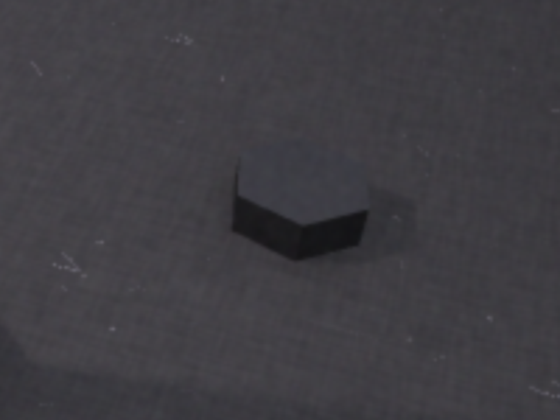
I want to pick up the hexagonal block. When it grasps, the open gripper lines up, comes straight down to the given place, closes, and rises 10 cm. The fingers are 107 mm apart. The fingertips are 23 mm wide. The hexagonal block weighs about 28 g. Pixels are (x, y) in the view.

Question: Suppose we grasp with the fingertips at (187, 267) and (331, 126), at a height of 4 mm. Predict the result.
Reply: It's held firmly, and lifts cleanly.
